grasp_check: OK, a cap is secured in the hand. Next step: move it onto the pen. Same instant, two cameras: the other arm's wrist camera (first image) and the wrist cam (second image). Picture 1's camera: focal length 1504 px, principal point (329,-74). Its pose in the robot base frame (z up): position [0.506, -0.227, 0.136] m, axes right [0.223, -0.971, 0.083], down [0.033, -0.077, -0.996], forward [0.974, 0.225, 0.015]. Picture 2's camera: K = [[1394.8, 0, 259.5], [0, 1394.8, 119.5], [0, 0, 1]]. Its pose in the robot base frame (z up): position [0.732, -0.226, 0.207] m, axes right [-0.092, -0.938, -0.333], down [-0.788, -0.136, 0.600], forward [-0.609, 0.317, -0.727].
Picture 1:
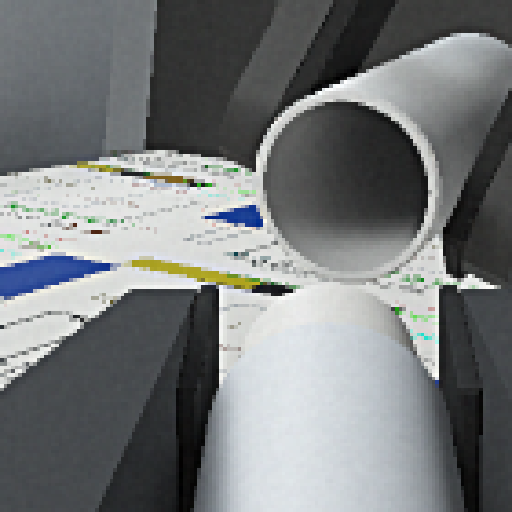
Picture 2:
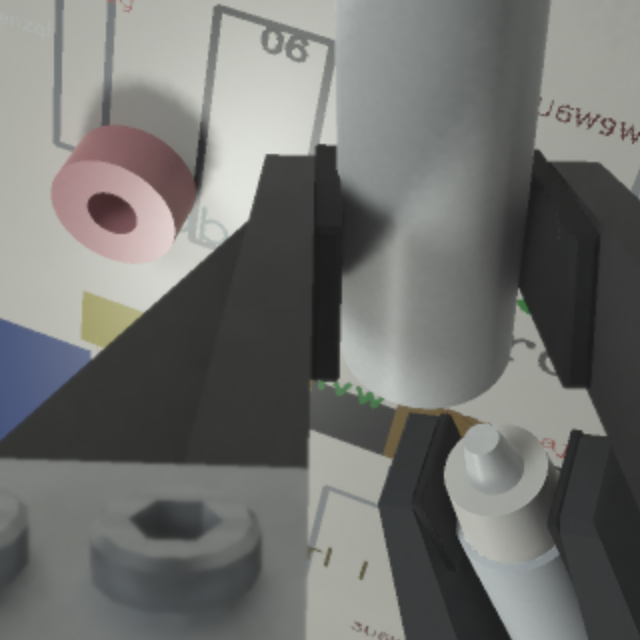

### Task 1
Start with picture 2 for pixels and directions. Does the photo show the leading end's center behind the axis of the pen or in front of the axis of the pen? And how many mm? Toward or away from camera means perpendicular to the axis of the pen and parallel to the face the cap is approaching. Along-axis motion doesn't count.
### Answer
In front, 3.4 mm

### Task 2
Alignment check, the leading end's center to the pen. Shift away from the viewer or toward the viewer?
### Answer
Away

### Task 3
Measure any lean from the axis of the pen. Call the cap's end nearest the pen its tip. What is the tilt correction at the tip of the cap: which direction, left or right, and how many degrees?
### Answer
Right, 17.4°

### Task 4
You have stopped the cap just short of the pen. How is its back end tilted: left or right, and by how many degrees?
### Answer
Right, 17.4°

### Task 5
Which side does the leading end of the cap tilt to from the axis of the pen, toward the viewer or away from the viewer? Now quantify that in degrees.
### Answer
Away, 5.2°

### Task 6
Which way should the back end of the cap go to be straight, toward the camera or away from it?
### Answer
Away from the camera, by 5.2°.
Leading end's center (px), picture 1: (344,186)
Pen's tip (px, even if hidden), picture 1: (329,331)
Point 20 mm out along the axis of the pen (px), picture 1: (329,234)
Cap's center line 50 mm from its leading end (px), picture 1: (465,106)
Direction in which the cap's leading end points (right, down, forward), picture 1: [-0.29, 0.02, -0.96]
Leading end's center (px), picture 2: (425,340)
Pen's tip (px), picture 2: (481,438)
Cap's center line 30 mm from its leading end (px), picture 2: (436,111)
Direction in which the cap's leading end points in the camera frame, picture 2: [0.05, 0.74, 0.67]
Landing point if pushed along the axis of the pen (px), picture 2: (485,466)
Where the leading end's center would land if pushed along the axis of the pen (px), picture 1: (348,287)
